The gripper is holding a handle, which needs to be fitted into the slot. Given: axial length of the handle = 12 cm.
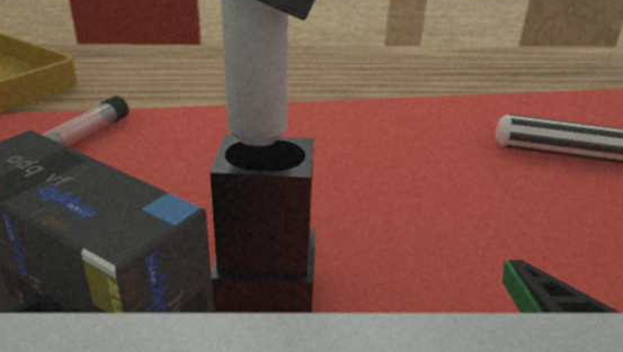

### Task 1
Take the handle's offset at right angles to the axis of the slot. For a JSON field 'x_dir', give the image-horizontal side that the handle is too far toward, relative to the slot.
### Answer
left
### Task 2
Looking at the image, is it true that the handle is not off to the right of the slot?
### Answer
Yes
